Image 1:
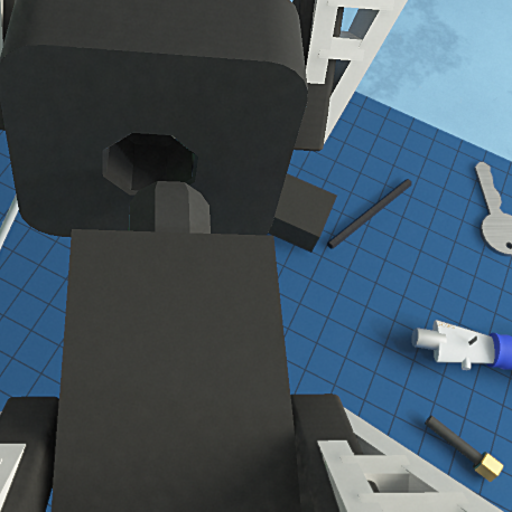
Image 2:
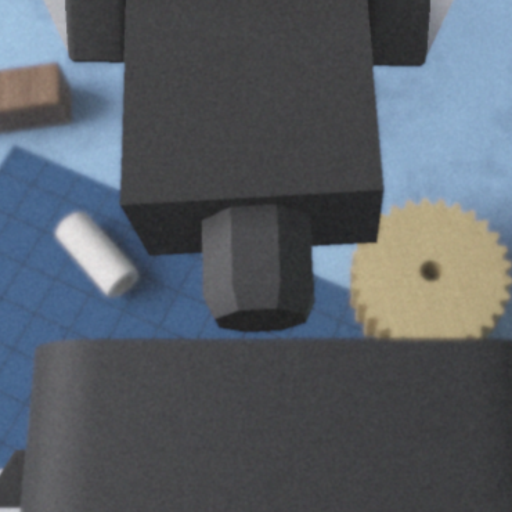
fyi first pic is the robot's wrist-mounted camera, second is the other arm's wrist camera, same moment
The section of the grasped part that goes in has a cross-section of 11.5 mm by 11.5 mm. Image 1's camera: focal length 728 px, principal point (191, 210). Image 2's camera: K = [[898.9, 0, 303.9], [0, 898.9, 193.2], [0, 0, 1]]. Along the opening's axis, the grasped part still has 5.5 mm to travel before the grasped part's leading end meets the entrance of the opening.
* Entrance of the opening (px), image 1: (149, 166)

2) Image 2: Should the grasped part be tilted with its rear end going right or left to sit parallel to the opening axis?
Right

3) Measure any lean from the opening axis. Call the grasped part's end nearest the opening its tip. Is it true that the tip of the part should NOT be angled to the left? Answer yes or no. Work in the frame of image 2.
no
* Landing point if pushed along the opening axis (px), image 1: (169, 171)

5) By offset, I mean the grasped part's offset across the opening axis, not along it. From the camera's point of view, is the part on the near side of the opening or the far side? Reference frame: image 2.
The far side.

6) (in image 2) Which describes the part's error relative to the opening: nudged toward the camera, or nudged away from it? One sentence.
It's nudged away from the camera.
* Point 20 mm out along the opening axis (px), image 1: (142, 277)
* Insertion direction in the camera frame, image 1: [0.01, -0.79, 0.61]
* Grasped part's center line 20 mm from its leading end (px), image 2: (255, 147)
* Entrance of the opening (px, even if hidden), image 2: (290, 373)
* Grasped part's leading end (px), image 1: (168, 199)

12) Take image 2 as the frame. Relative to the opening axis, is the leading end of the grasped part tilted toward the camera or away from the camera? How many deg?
4° toward
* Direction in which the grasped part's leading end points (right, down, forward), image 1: [-0.03, -0.84, 0.55]
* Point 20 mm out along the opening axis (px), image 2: (290, 186)
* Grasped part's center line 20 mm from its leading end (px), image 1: (169, 323)
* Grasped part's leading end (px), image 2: (261, 321)
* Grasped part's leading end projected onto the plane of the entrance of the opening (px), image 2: (260, 375)

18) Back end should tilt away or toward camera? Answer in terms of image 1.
toward
